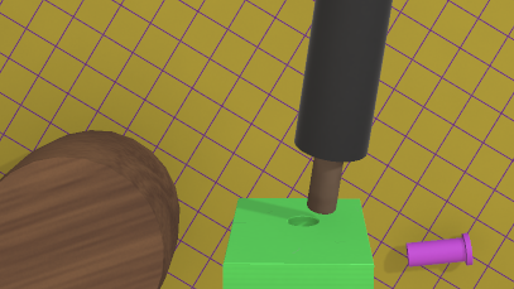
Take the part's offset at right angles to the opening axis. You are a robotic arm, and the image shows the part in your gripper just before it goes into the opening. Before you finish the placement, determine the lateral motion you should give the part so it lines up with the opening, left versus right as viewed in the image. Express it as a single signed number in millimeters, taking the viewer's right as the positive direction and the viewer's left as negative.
-2.6 mm

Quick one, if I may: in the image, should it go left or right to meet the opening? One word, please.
left

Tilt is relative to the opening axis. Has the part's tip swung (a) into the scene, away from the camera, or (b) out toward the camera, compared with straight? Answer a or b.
a

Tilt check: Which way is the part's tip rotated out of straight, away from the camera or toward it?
The tip is rotated 9° away from the camera.

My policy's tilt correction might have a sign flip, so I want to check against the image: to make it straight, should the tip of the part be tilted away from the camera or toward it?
The tip should be tilted toward the camera.

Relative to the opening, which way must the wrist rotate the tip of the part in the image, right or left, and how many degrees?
Right, 8 degrees

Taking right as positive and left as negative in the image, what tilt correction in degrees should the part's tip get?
8°

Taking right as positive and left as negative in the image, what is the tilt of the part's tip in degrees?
-8°
